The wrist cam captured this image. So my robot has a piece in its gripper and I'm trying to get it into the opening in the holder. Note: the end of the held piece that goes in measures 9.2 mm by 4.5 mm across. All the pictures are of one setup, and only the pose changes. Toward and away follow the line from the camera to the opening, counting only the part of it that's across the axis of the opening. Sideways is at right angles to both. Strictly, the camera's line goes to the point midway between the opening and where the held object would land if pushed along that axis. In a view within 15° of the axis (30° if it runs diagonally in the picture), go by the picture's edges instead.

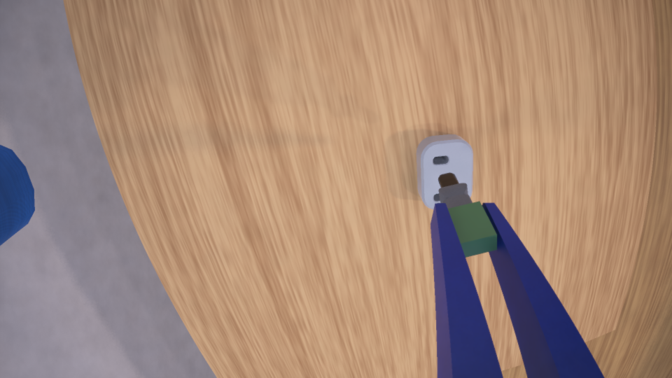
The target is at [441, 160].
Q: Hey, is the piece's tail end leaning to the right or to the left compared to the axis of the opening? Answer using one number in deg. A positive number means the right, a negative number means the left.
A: -2
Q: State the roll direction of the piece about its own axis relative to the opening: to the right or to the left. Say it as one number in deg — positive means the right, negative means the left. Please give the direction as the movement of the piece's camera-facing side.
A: -9
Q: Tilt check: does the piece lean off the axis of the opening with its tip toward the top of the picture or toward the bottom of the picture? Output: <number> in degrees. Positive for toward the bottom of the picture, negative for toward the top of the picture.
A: -9
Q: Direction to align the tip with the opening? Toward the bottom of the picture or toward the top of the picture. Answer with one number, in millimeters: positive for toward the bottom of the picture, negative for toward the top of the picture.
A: -0.5

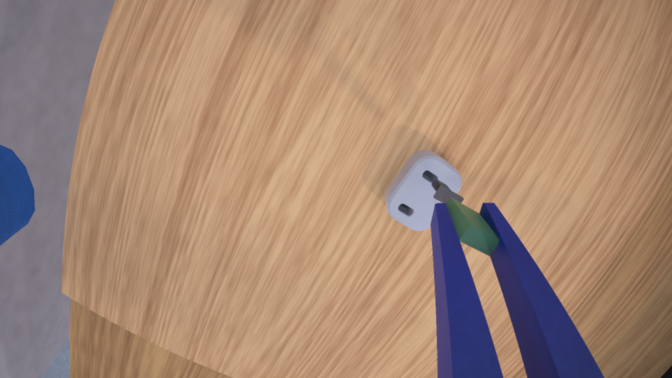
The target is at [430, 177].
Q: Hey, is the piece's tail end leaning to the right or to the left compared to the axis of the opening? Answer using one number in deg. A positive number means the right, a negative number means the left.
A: 3
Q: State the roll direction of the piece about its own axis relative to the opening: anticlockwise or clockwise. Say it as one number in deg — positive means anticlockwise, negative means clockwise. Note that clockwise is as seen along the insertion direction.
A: 3
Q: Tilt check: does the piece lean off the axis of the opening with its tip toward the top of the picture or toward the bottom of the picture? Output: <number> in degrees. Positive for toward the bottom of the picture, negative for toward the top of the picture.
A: -2
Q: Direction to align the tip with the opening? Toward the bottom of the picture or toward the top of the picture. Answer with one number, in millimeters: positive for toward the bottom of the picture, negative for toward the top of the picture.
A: 1.2

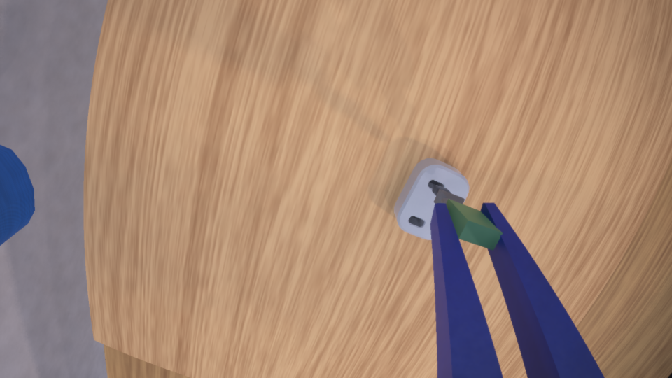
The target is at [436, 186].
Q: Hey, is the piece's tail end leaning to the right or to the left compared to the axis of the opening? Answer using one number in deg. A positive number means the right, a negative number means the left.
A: 2
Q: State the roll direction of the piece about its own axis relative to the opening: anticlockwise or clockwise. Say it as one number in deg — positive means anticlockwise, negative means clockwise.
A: 3
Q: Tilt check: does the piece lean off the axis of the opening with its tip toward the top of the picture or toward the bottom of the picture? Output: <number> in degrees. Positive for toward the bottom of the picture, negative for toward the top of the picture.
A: 3
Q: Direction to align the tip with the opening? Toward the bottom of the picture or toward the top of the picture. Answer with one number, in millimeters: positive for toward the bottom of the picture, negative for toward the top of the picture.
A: 1.5

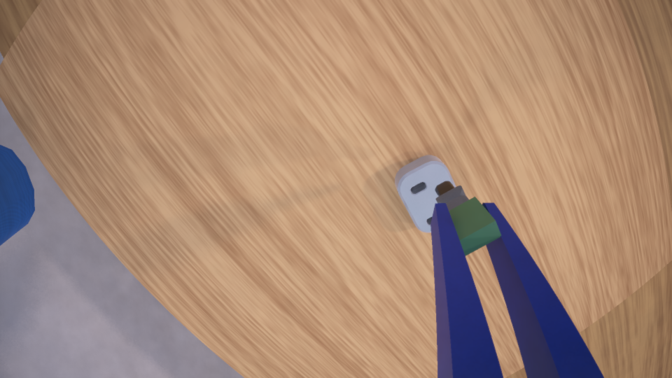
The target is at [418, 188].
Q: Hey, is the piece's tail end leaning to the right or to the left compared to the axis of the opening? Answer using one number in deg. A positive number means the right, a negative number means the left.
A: 0
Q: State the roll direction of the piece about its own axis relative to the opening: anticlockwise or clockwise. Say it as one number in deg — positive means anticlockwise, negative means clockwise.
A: 1
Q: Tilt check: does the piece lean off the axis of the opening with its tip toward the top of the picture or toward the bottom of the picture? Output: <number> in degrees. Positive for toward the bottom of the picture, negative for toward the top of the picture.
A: 0
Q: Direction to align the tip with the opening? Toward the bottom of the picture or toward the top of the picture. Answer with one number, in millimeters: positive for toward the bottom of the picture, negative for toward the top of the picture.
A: 9.6

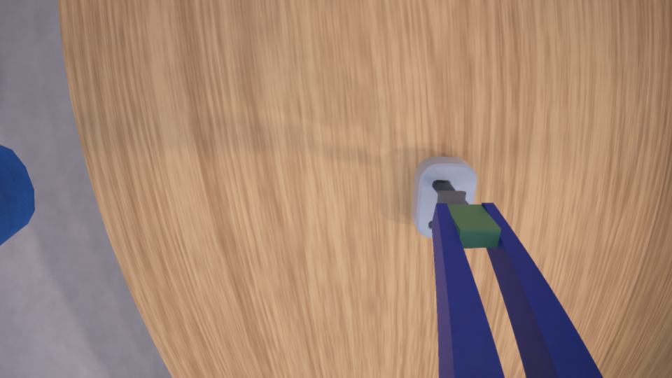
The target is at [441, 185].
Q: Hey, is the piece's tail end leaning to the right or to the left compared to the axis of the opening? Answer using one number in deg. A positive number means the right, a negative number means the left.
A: 0
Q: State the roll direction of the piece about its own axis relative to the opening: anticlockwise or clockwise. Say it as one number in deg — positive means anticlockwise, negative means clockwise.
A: 0
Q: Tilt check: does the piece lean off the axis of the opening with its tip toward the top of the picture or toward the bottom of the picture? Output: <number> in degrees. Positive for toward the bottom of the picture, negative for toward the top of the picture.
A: 0
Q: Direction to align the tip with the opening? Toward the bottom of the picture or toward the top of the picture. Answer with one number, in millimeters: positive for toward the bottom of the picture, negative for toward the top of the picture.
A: 0.0

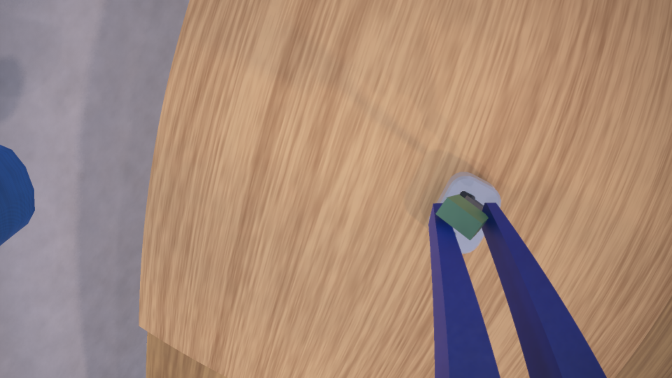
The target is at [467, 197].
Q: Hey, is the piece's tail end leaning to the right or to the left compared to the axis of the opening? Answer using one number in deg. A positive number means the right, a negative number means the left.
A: -10
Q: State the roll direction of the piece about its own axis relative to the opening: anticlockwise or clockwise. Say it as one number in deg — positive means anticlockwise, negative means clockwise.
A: -6
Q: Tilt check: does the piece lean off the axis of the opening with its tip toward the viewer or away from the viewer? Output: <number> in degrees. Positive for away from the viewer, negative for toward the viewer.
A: 18
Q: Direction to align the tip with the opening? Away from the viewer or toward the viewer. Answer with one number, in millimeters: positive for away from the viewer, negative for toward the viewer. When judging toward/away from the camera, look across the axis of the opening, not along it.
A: -4.2

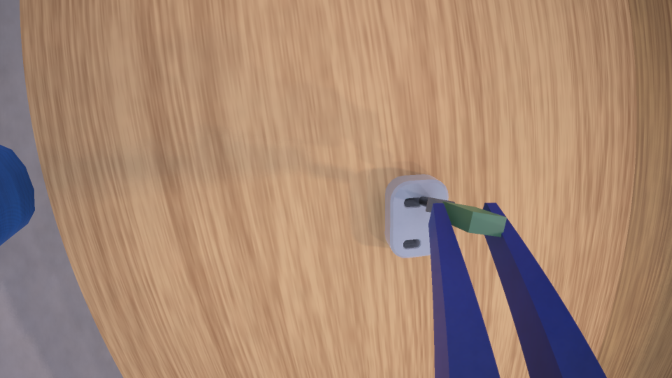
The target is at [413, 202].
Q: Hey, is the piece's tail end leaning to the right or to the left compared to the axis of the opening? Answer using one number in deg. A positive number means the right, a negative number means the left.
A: 6
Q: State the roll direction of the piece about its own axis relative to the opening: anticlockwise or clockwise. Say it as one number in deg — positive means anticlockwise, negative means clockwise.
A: -14
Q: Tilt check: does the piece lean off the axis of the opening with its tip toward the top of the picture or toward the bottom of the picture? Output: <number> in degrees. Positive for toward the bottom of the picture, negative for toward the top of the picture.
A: 7
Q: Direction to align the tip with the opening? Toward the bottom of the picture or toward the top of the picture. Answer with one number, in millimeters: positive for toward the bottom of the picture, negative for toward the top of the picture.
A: 1.0
